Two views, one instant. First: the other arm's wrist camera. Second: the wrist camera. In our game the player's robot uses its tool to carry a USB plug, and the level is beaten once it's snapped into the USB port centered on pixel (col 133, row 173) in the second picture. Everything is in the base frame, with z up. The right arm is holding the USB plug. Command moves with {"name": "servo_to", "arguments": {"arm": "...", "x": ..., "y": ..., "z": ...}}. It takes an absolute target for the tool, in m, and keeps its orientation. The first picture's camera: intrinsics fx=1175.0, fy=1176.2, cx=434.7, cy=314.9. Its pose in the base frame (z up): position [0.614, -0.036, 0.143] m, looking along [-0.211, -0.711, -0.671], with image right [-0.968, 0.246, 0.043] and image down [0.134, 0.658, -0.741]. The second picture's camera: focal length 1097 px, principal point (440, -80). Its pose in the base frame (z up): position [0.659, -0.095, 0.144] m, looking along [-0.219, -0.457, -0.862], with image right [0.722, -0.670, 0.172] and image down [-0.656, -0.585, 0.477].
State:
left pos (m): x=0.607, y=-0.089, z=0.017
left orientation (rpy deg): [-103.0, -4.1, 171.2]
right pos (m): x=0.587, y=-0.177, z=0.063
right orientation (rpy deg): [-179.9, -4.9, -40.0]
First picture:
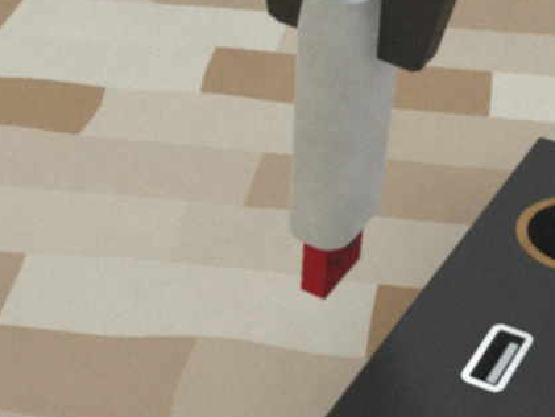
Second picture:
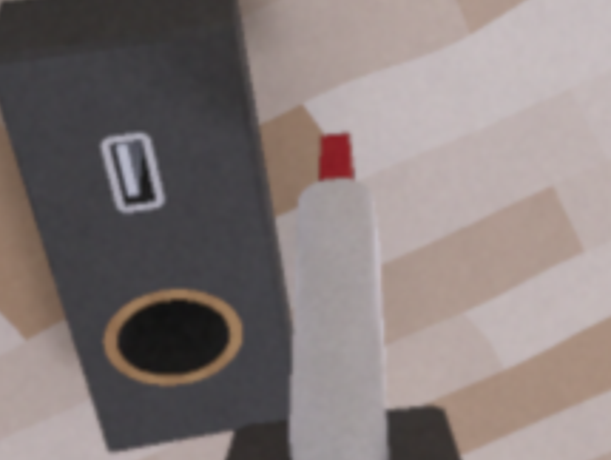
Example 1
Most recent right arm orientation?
[-179.9, -4.9, -40.0]
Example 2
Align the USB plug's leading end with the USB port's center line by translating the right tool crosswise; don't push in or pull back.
{"name": "servo_to", "arguments": {"arm": "right", "x": 0.564, "y": -0.158, "z": 0.063}}
